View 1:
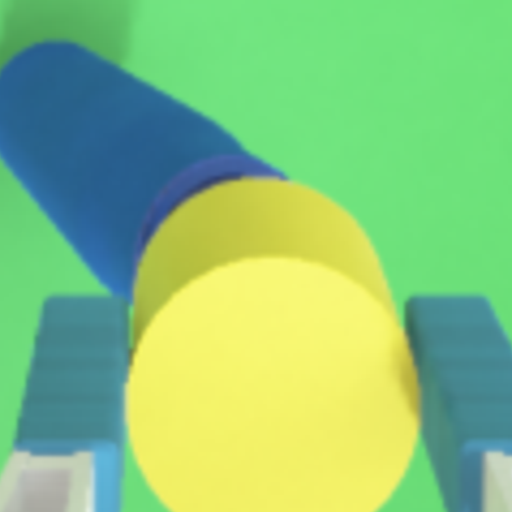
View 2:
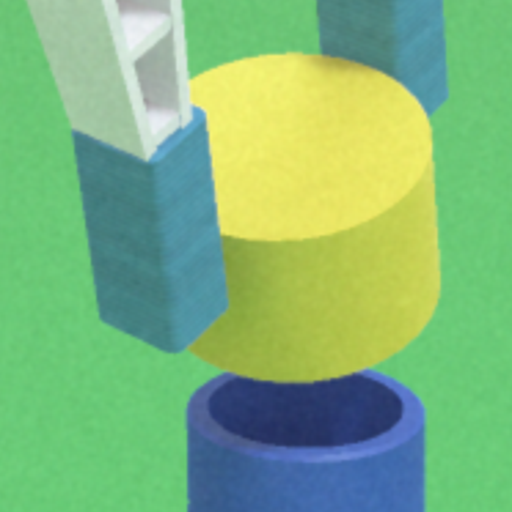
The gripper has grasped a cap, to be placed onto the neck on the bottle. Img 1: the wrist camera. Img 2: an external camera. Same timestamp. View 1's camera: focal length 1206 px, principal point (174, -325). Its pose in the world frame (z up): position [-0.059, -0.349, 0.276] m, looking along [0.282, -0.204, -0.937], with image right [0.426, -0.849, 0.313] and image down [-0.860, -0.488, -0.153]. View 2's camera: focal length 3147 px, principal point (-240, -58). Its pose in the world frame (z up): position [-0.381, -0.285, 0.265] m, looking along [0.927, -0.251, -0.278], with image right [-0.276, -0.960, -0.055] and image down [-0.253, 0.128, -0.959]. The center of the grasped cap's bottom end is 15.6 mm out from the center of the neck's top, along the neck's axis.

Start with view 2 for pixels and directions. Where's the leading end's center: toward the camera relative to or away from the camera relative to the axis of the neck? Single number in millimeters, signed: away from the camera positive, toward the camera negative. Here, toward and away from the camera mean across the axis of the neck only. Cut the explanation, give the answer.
-1.8
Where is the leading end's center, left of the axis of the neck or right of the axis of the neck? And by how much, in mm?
0.7 mm left
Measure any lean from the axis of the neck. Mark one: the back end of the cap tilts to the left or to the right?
left
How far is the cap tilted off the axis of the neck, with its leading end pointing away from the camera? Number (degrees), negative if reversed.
20
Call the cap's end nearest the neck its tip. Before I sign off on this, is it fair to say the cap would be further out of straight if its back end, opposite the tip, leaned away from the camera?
No
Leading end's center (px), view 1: (259, 303)
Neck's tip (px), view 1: (228, 259)
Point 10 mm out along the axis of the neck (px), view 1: (256, 282)
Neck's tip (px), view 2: (305, 406)
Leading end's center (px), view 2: (297, 285)
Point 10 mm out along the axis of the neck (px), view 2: (304, 325)
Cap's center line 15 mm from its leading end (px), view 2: (287, 185)
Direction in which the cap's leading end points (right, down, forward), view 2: [0.17, 0.80, 0.57]
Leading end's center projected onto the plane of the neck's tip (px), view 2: (298, 412)
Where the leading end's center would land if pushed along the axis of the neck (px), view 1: (216, 264)
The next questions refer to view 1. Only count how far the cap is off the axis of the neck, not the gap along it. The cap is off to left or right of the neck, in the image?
Left
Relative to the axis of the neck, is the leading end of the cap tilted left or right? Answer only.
Right
